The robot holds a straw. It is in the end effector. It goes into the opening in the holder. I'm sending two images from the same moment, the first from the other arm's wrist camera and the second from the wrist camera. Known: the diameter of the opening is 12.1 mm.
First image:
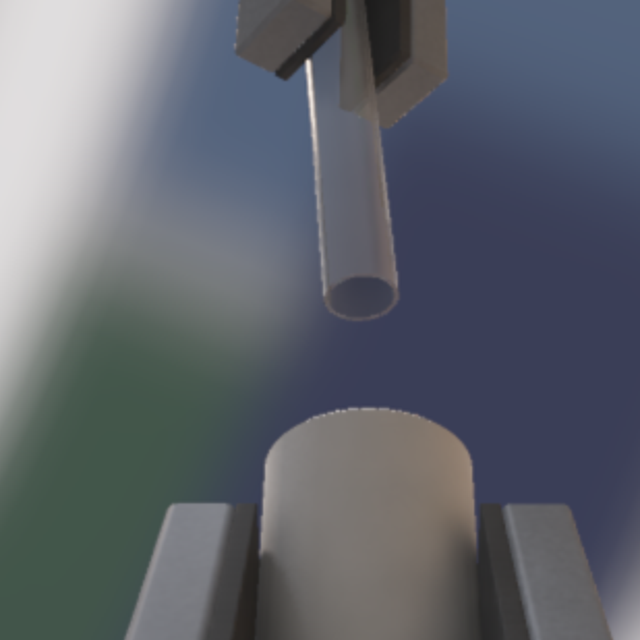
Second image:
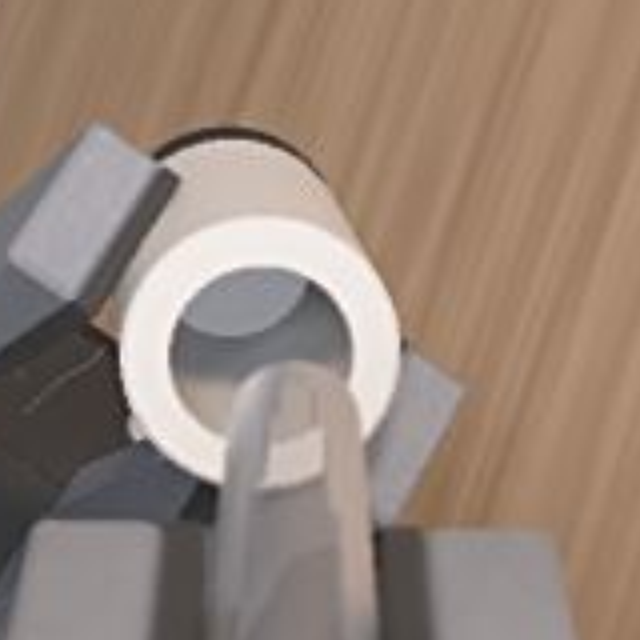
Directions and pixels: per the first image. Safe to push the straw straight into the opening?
Not yet. Swing the straw's rear end 4° right and 3° away from the camera, pivoting on its leading end. Then push it straight in.
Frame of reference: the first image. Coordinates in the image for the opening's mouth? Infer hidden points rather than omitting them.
(368, 468)
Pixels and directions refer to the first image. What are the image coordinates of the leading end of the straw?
(361, 297)
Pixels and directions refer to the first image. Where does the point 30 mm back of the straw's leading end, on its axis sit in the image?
(342, 92)
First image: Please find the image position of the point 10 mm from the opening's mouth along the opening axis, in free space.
(368, 379)
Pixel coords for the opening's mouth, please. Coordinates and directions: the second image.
(261, 356)
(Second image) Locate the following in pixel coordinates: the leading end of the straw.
(294, 425)
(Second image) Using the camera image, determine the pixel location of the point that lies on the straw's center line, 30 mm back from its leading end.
(291, 608)
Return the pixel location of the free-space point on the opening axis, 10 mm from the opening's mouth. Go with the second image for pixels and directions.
(273, 396)
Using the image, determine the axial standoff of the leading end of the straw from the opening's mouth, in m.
0.0215 m
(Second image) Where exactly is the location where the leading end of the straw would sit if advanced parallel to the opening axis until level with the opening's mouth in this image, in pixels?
(265, 334)
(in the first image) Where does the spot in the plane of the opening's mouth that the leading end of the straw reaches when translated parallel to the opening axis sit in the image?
(360, 476)
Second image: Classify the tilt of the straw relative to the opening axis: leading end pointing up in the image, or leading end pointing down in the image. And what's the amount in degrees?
0°
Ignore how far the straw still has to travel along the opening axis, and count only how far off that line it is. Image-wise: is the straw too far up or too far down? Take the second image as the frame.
Too far up
